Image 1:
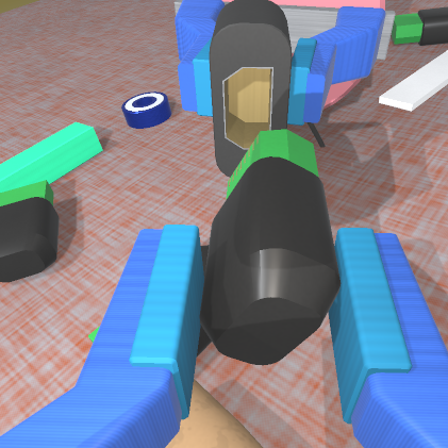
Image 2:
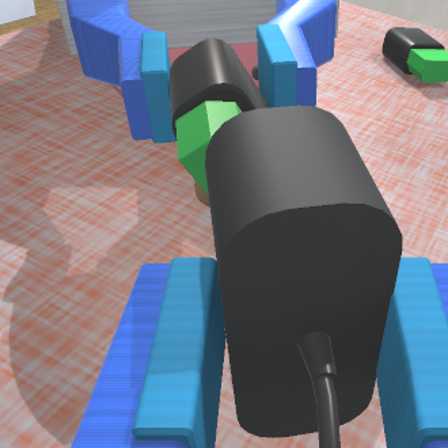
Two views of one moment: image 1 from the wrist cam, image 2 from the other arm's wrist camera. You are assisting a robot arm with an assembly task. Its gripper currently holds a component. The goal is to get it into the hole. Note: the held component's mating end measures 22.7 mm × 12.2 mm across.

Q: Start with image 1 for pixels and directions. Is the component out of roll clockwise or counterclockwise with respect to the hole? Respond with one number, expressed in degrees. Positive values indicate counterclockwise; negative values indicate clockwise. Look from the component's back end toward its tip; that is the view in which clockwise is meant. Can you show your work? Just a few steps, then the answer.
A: Across its tip, its midline runs from (243, 156) to (286, 178)
Matched to the hole, that would run from (240, 167) to (290, 168)
So it's rolled about 29° clockwise
So: -29

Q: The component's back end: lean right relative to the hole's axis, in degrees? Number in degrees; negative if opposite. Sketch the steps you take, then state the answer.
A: Tip at (265, 167)
30 mm back along its center line: (265, 255)
If it were straight, that would be at (266, 254)
The difference has a component of 0.8 px left
At about 5.24 px/mm, that's 0.8 / 5.24 = 0.2 mm
Its back end leans asin(0.2 / 30) = 0° that way
So: 0

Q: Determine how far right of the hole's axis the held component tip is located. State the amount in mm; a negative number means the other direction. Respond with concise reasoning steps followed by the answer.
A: Tip at (265, 167), hole at (247, 111)
Gap along the axis ≈ 21.2 mm
Pushed straight in, it lands at (264, 125)
Its miss has a component of 17.0 px right
Scale that way ≈ 3.61 px/mm
Offset = 17.0 / 3.61 = 4.7 mm
So: 4.7

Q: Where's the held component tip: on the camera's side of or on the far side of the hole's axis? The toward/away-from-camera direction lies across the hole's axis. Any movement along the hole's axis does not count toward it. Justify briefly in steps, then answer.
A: Image 1: tip at (265, 167), hole at (247, 111)
Image 2: tip at (239, 187), hole at (283, 235)
Let g be the gap along the axis, d the offset away from image 1's camera, and s the offset to the right in image 1
s ≈ 4.7 mm
In image 1 it looks 12.9 mm out along the axis: 0.43 g + 0.9 d - 0.04 s = 12.9
In image 2 it looks 11.2 mm out along the axis: 0.64 g - 0.75 d + 0.16 s = 11.2
Solving: g = 21.4 mm, d = 4.3 mm
So: far side

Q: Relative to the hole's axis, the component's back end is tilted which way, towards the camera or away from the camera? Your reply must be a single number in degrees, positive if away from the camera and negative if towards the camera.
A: 0

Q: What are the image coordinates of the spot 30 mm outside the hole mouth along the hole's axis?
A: (244, 172)

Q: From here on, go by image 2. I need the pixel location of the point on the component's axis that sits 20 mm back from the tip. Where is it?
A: (229, 137)

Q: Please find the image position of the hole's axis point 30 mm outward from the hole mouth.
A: (256, 142)

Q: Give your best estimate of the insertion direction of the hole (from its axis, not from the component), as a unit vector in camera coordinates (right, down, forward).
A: [0.18, 0.69, -0.70]

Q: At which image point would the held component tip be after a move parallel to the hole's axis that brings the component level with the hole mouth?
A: (255, 258)
